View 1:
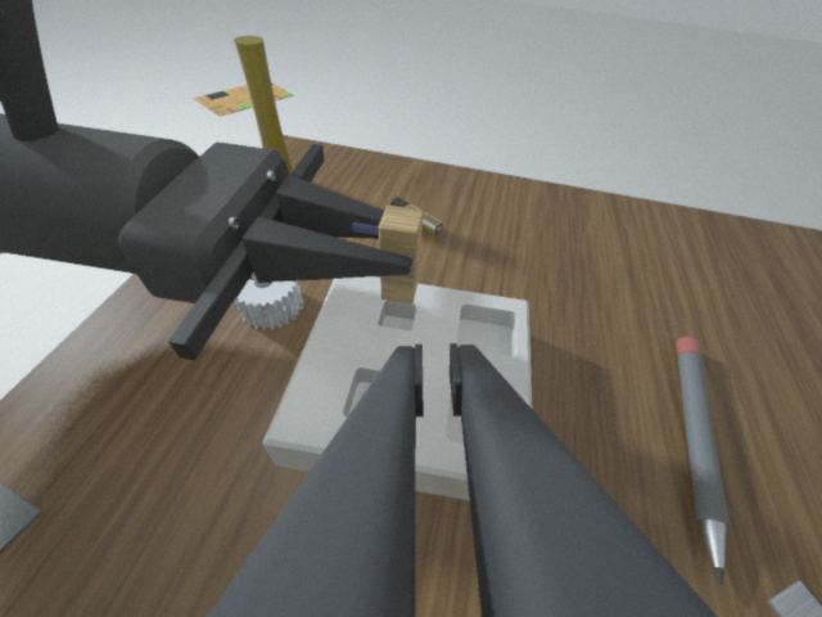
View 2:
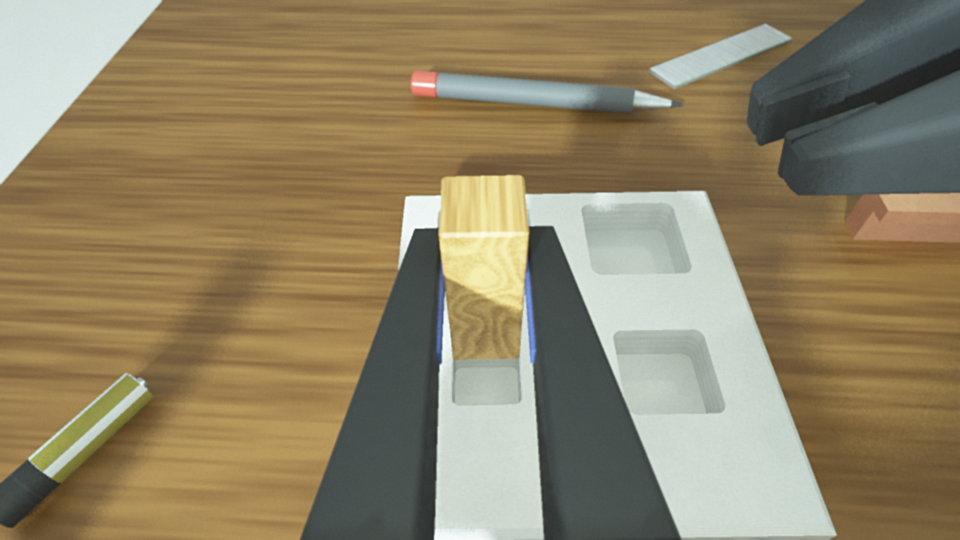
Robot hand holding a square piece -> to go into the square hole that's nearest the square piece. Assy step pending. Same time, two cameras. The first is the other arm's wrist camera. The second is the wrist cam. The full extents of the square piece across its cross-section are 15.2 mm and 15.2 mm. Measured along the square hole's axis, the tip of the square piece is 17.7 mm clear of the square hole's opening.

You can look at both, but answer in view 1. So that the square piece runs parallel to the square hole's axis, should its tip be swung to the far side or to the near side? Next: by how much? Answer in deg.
0°

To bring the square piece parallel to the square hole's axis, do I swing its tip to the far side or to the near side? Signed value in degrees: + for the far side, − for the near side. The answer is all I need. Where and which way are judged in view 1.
0

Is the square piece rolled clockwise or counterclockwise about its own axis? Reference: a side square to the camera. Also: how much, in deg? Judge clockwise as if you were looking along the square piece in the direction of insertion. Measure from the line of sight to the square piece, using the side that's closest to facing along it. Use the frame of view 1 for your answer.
Clockwise, 10°

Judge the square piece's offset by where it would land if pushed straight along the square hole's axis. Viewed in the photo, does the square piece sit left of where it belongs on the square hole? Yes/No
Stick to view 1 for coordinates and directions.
No

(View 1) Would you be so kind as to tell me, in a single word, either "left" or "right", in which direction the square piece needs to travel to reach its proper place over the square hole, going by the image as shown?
left
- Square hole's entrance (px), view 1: [397, 314]
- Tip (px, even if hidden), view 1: [400, 291]
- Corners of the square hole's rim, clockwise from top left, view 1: [384, 299], [417, 304], [411, 330], [377, 325]
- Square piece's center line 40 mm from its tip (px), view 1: [401, 220]
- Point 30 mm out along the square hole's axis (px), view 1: [398, 271]
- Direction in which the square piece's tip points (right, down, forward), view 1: [-0.07, 0.65, 0.76]
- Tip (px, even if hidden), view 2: [485, 331]
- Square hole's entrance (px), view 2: [486, 372]
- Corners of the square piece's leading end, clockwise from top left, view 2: [455, 307], [514, 306], [517, 358], [454, 359]
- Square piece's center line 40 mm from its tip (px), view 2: [483, 208]
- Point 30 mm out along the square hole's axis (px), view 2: [485, 303]
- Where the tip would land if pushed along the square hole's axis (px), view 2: [486, 369]
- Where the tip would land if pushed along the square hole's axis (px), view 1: [399, 315]
